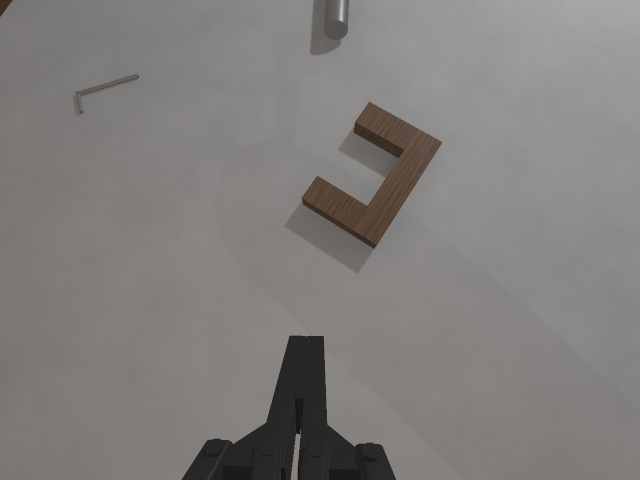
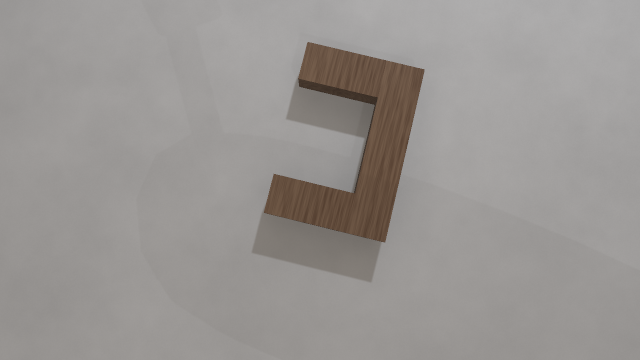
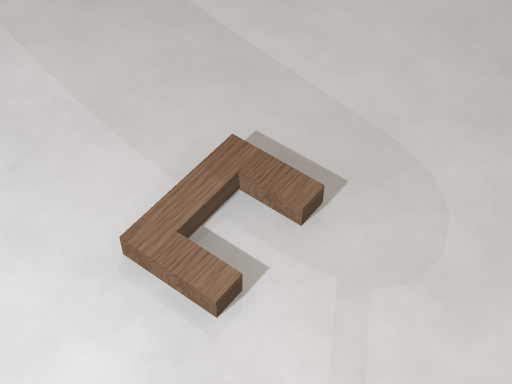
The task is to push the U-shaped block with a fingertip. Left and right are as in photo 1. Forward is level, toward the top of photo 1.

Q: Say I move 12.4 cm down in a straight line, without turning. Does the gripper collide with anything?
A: No.
